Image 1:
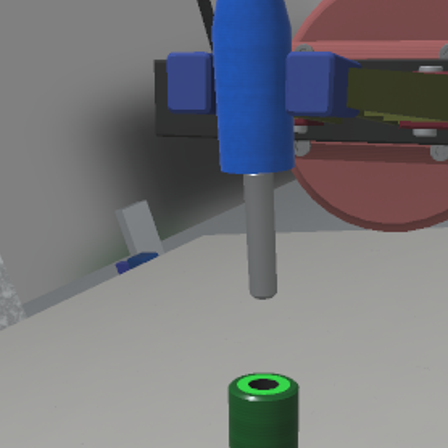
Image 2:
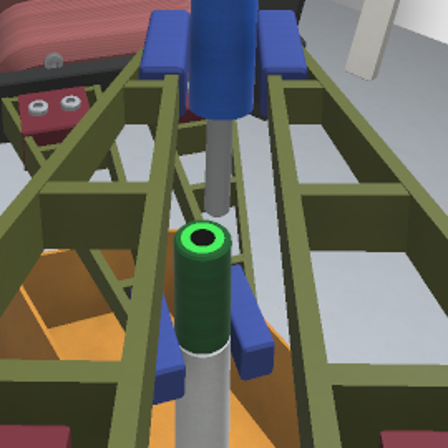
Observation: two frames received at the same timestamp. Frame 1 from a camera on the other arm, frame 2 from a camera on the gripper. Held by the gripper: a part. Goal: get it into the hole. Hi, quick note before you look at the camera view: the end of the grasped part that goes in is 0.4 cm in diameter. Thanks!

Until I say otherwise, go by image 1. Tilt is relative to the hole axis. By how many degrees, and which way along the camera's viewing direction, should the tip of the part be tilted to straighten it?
3° toward the camera
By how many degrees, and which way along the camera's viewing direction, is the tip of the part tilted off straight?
3° away from the camera
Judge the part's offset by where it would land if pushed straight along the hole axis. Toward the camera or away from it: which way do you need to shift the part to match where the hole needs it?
Toward
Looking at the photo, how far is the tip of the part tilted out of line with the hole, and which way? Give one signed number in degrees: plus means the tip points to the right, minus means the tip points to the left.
3°
